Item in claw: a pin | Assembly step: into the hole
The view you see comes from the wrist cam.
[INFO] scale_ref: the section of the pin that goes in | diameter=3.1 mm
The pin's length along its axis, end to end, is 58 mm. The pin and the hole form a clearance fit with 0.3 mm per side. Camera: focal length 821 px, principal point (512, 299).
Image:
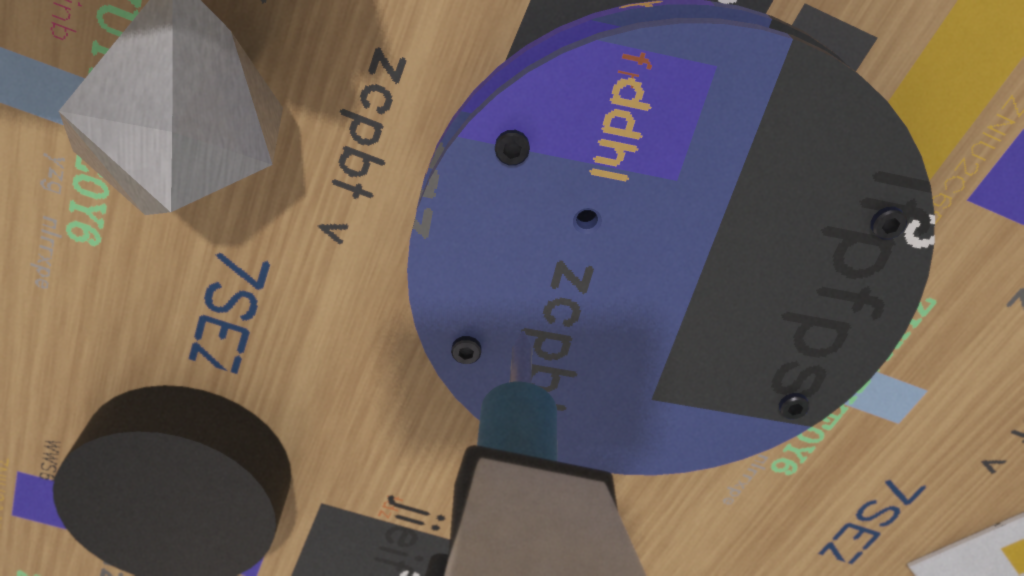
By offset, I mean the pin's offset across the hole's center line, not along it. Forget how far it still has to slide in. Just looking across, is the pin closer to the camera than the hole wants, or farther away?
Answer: farther away

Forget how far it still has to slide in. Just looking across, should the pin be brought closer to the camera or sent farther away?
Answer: closer

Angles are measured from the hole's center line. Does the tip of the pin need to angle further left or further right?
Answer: Further left

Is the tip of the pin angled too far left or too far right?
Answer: Too far right

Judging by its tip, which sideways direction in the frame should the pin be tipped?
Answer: Left

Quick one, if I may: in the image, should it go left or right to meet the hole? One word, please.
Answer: right

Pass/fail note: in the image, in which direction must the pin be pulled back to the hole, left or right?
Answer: Right

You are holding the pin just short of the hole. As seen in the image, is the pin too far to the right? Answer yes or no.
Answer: No
